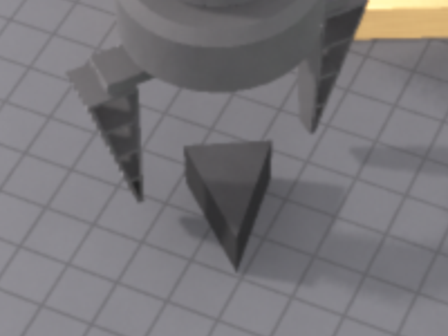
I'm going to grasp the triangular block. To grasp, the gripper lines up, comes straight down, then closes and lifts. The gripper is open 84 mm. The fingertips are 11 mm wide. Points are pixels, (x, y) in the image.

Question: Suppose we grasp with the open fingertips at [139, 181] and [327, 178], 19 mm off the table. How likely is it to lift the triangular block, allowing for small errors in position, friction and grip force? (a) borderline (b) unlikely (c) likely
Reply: c
